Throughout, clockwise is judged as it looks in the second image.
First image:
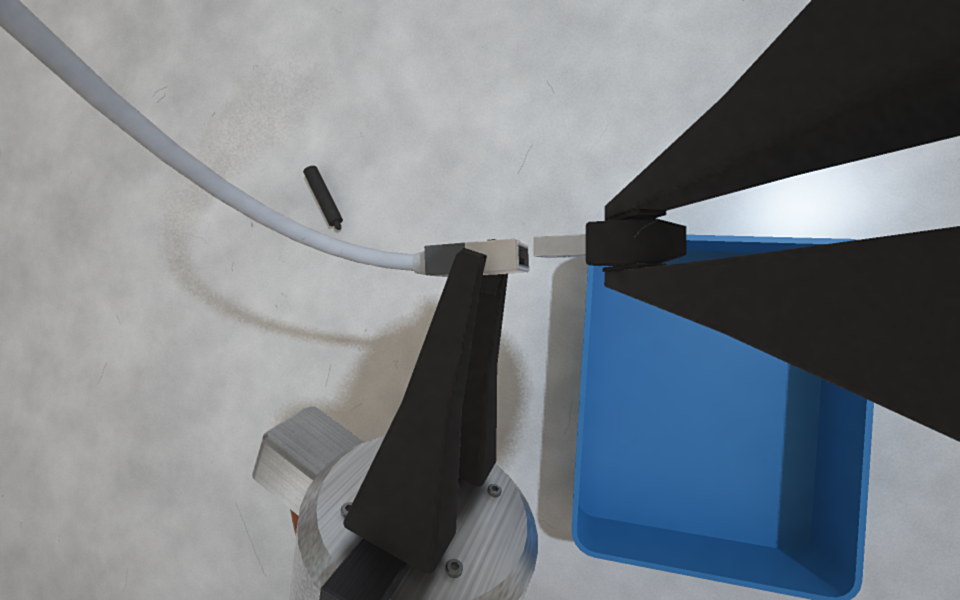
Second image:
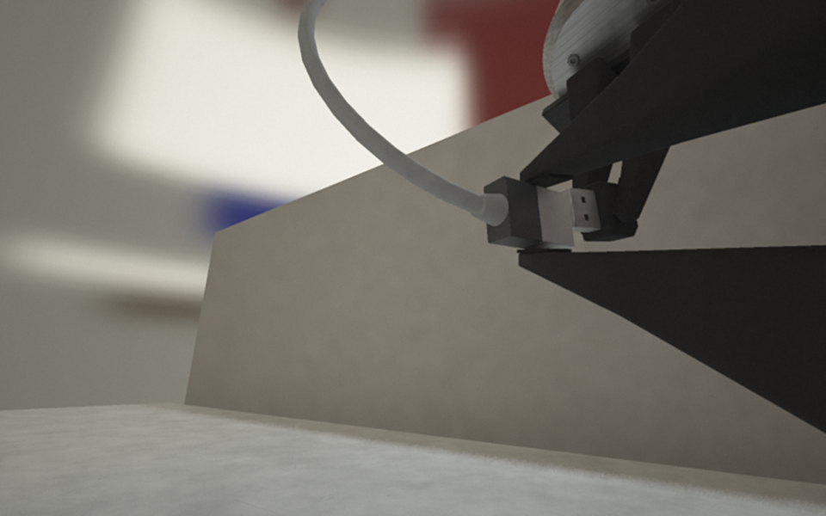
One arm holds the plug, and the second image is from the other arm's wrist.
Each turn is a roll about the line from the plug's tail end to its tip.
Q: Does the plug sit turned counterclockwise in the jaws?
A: no
